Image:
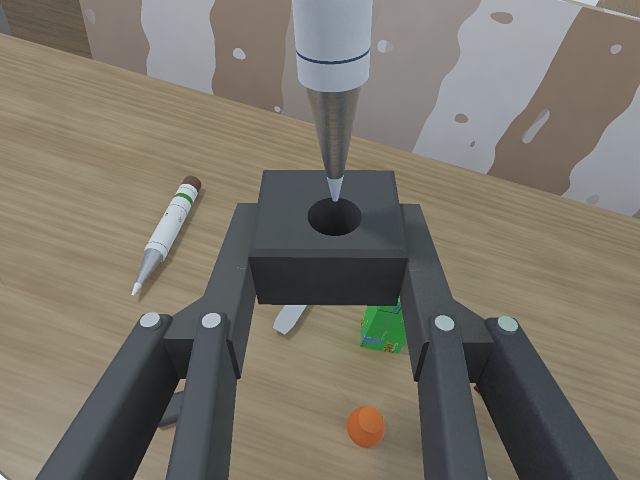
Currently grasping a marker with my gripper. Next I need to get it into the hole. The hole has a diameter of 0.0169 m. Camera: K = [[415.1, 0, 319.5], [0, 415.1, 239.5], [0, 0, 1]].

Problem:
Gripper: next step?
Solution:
It's lined up and straight, so slide it straight in.

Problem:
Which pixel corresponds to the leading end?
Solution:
x=335, y=199

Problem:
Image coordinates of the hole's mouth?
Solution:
x=334, y=215

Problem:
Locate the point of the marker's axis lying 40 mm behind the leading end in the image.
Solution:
x=333, y=67

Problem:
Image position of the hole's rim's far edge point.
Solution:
x=334, y=197

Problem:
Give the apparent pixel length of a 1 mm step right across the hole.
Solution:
3.2

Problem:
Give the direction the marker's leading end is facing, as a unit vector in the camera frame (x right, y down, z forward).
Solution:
[0.04, 0.68, 0.73]

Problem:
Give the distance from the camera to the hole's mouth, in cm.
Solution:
12.9 cm

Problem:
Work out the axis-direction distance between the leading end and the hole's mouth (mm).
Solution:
6.6 mm

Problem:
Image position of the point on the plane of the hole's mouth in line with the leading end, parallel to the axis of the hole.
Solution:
x=334, y=215

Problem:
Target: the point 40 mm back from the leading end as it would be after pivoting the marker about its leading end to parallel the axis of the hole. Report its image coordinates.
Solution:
x=338, y=68
